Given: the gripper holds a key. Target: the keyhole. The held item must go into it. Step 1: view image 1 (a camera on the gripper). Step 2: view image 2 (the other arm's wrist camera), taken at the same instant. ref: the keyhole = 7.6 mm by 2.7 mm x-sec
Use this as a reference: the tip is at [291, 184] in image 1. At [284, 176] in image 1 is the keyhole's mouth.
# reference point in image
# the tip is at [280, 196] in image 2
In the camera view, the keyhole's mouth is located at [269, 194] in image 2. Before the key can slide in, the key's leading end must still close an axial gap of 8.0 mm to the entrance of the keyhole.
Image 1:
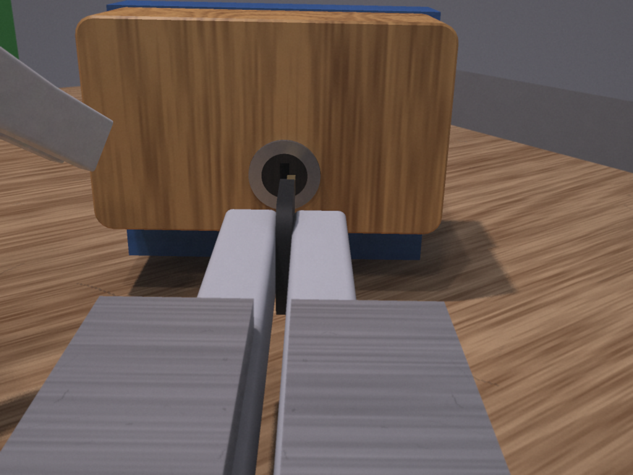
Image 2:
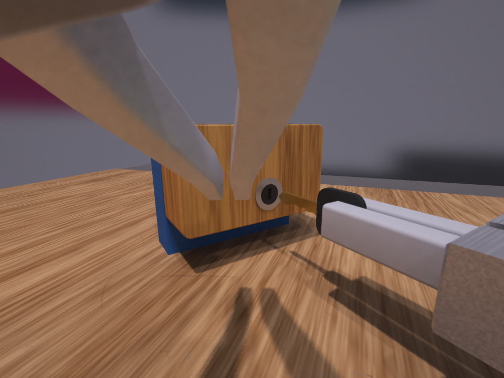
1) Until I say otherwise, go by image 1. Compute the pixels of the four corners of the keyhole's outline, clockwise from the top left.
[279, 163], [289, 163], [289, 189], [279, 188]
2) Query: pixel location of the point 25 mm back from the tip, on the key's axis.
[288, 216]
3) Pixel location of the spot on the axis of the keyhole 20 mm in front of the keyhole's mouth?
[281, 199]
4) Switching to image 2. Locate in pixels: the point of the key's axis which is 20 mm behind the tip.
[304, 204]
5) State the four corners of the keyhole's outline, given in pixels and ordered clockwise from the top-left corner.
[267, 188], [271, 188], [271, 199], [267, 200]
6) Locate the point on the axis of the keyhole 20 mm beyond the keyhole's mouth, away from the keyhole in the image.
[290, 202]
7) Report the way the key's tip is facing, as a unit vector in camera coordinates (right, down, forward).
[-0.54, -0.20, 0.82]
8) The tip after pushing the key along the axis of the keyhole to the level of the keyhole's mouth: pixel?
[272, 193]
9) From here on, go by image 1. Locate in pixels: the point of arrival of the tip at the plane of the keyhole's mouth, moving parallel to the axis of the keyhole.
[292, 175]
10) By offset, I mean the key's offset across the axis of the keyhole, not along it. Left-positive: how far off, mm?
-2.2 mm
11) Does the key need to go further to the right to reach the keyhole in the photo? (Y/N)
N
